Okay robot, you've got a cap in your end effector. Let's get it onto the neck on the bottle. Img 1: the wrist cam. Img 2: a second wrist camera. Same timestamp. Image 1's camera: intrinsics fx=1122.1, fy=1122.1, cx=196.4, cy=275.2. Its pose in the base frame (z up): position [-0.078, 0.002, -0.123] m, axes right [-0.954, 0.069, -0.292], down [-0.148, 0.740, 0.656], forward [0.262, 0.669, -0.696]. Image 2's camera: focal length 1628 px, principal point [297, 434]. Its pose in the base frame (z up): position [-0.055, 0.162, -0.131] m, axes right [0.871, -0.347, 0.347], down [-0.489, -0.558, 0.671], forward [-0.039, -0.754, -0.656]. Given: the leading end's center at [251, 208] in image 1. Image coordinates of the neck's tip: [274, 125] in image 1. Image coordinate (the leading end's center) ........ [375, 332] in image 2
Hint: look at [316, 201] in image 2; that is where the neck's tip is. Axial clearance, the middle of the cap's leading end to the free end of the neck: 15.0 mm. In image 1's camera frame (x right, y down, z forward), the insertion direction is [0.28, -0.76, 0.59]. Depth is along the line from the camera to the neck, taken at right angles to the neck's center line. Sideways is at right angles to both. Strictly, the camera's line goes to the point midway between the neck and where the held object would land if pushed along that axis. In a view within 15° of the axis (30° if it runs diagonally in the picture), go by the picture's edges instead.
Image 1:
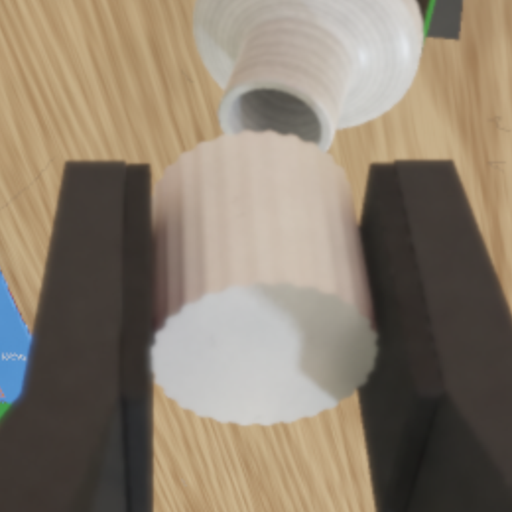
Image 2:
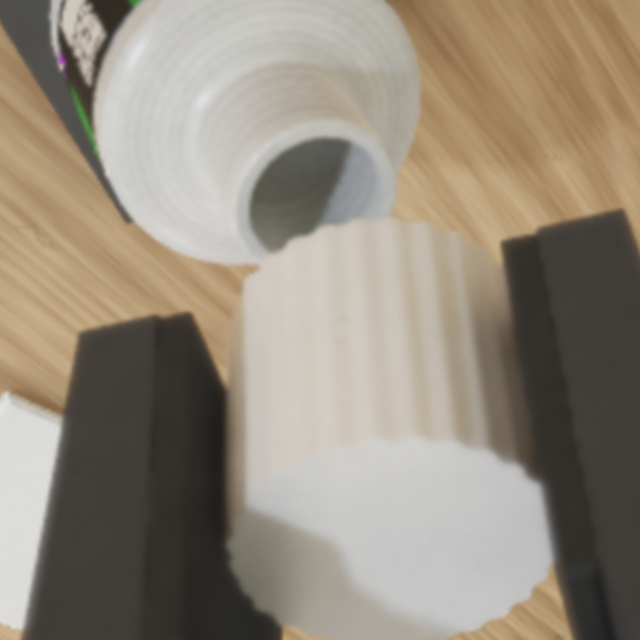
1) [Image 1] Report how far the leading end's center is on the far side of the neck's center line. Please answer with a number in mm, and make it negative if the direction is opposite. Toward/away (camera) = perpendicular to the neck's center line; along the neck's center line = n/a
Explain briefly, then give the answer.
Image 1: leading end at [251, 208], neck at [274, 125]
Image 2: leading end at [375, 332], neck at [316, 201]
Let g be the gap along the axis, d the offset away from image 1's camera, and s the offset to the right in image 1
s ≈ 0.6 mm
In image 1 it looks 9.0 mm out along the axis: 0.71 g + 0.7 d = 9.0
In image 2 it looks 10.1 mm out along the axis: 0.56 g - 0.77 d - 0.3 s = 10.1
Solving: g = 15.0 mm, d = -2.4 mm
Answer: -2.4
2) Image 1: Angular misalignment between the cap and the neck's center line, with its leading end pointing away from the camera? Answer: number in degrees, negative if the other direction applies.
8
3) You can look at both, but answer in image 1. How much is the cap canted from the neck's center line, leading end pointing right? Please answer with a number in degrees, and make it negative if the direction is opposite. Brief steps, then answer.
Leading end at [251, 208]
20 mm back along its center line: [263, 358]
If it were straight, that would be at [198, 362]
The difference has a component of 60.3 px right
At about 10.7 px/mm, that's 60.3 / 10.7 = 5.6 mm
Its rear end leans asin(5.6 / 20) = 16° that way, so its leading end points left
Answer: -16
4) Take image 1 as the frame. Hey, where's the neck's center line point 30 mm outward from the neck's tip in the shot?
[202, 332]
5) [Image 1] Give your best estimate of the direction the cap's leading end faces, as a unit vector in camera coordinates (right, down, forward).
[-0.03, -0.73, 0.68]
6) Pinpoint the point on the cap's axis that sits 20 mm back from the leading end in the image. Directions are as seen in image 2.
[393, 549]
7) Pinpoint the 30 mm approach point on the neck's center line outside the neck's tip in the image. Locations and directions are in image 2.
[457, 422]
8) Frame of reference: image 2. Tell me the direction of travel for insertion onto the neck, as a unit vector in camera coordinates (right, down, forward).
[-0.29, -0.58, 0.76]
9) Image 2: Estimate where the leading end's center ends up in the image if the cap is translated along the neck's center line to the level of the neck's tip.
[313, 230]
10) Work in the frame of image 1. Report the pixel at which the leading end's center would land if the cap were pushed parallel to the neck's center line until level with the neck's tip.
[284, 112]
